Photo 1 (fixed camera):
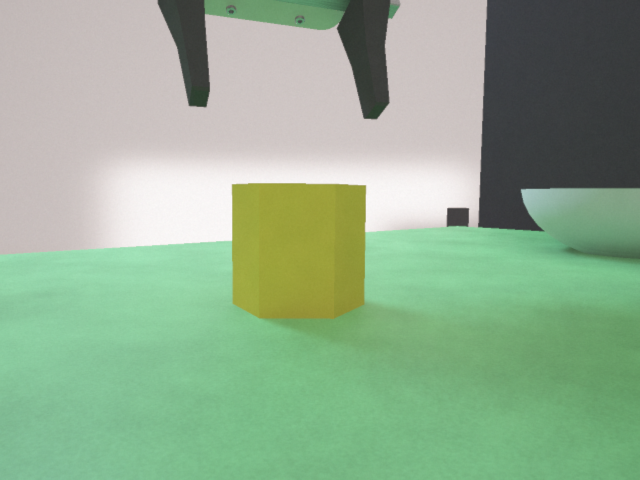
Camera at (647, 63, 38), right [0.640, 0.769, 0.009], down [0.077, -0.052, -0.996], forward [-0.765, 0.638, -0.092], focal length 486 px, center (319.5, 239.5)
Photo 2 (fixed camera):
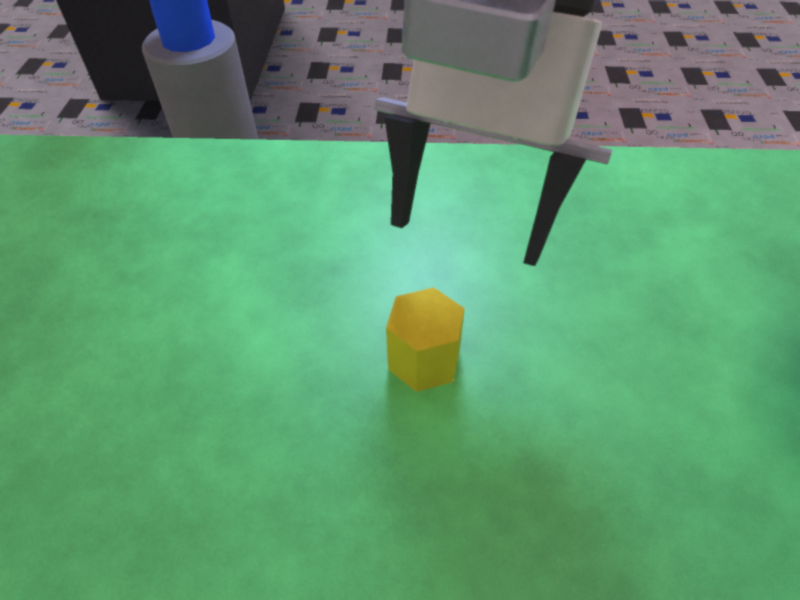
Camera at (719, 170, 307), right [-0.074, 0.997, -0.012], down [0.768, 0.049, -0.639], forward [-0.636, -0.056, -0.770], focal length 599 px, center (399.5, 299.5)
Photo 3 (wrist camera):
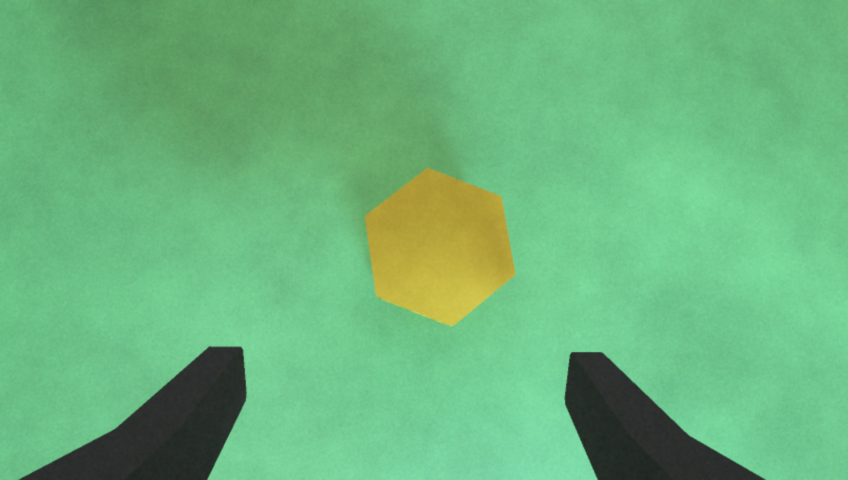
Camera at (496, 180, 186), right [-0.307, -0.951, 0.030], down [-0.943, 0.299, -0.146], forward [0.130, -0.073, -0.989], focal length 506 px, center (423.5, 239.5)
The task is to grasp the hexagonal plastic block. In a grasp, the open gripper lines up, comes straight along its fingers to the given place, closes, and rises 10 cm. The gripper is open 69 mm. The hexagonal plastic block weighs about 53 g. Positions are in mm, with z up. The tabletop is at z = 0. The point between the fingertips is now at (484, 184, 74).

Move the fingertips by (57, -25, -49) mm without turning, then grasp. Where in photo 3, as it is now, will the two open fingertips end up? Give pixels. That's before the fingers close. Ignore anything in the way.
(323, 159) and (532, 165)

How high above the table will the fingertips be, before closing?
25 mm

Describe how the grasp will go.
It slips out of the fingers as they lift.

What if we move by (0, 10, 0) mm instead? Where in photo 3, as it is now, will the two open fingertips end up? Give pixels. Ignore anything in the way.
(199, 386) and (524, 390)

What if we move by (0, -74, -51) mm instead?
(519, 281) and (729, 285)
